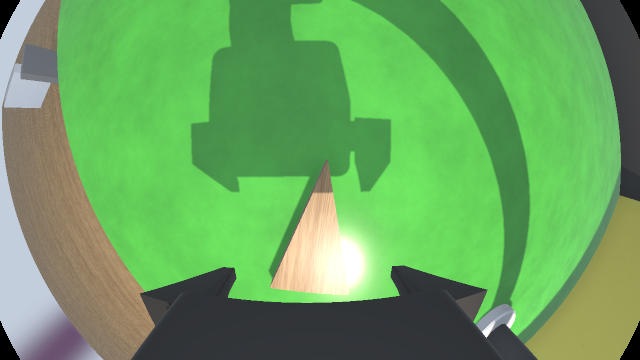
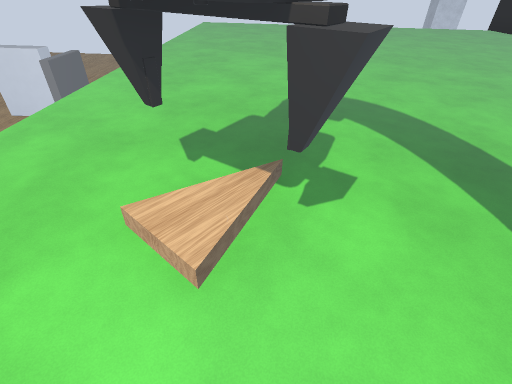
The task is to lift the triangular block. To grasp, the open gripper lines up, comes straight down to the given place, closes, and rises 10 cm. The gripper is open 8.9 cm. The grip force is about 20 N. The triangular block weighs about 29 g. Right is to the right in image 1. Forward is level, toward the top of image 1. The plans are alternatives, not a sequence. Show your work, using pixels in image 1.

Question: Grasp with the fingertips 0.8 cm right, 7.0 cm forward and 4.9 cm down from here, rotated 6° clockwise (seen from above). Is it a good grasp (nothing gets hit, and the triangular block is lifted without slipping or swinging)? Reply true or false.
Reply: Open fingertips: (260, 139) and (385, 152)
Their height above the table: 0.9 cm
Way in: clear.
Between the pads: nothing. They close 0.6 cm to the side of it.
Answer: false

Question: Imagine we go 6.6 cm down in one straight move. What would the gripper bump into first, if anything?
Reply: Path of the gripper's tip: (313, 276) to (312, 230)
Height above the table: 5.7 cm to -0.8 cm
After 5.8 cm, a finger hits the table at (367, 236).
Answer: The table

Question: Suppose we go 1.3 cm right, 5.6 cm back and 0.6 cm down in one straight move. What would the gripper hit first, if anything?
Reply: Path of the gripper's tip: (313, 276) to (333, 332)
Height above the table: 5.7 cm to 5.2 cm
Nothing is in the way.
Answer: Nothing
